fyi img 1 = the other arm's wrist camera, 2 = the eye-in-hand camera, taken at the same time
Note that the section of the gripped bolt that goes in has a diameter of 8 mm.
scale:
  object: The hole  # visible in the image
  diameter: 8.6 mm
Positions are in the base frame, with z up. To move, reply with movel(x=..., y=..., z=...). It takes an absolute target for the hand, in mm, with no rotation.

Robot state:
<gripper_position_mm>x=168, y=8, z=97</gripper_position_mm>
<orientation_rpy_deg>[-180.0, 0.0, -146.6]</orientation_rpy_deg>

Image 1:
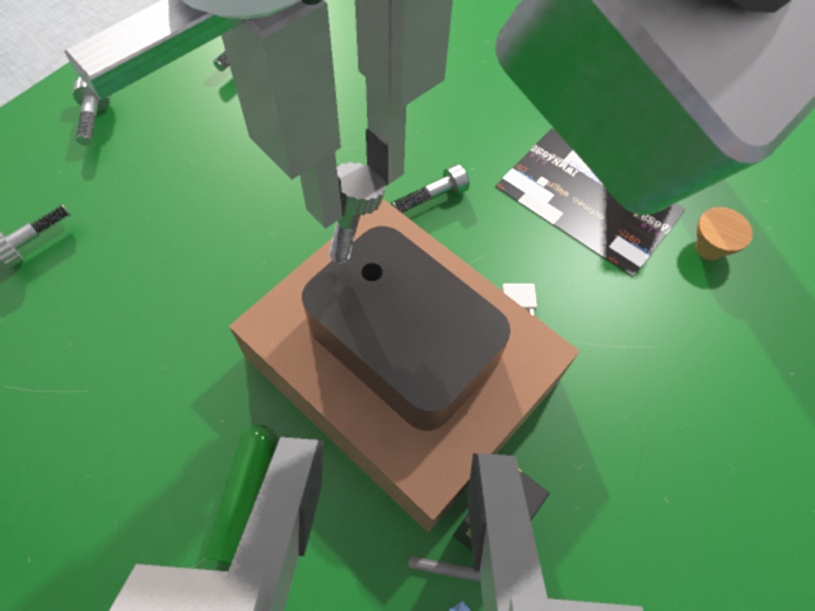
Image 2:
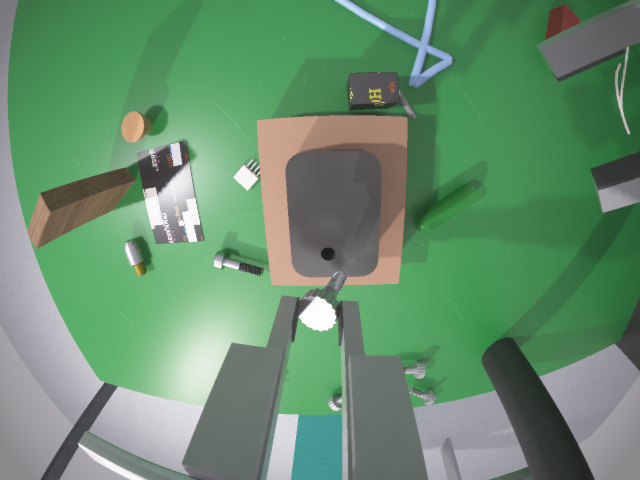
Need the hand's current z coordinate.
97
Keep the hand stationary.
movel(x=168, y=8, z=97)
